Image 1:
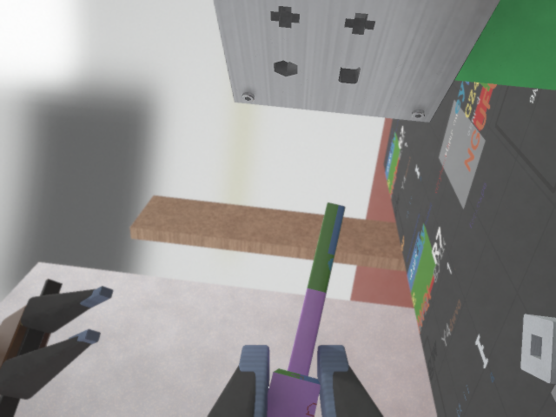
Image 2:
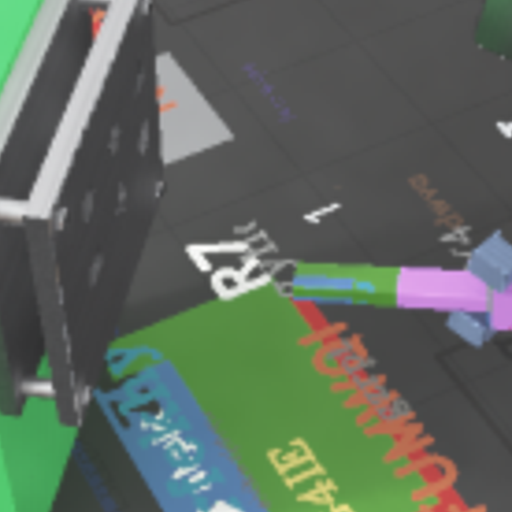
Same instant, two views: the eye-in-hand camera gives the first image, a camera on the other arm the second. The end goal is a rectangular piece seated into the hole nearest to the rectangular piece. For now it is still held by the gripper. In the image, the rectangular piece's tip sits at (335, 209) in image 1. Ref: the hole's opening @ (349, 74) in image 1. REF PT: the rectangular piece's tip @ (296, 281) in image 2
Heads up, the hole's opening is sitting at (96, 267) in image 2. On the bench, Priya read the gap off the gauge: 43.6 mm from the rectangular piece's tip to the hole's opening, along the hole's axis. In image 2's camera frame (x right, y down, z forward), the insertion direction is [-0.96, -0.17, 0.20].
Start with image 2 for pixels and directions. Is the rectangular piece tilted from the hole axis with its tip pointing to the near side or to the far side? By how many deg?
far side, 5°

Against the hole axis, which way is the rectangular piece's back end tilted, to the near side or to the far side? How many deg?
near side, 5°

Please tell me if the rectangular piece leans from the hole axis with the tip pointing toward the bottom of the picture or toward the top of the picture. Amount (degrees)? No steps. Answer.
down, 5°

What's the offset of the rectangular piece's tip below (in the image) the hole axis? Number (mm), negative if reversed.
-3.5

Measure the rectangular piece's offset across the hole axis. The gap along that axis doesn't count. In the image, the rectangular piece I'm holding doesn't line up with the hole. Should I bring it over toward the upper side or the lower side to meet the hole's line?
lower

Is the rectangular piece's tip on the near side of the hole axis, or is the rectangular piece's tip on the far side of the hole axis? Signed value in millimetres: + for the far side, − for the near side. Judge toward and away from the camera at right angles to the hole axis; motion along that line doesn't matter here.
2.0

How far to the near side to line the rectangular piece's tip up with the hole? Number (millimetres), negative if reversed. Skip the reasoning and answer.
2.0

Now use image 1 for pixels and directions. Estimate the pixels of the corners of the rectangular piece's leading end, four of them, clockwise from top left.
(327, 201), (345, 206), (342, 216), (324, 211)

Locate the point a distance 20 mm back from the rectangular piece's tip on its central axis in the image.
(317, 285)

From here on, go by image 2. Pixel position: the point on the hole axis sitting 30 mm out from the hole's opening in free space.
(230, 287)

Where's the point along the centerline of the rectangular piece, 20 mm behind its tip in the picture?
(390, 286)

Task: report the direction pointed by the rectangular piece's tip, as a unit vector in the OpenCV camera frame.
[-0.95, -0.09, 0.30]

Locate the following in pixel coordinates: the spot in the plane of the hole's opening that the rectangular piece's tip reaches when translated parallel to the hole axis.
(100, 252)

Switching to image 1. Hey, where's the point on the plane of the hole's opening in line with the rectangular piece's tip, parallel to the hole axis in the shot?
(348, 66)
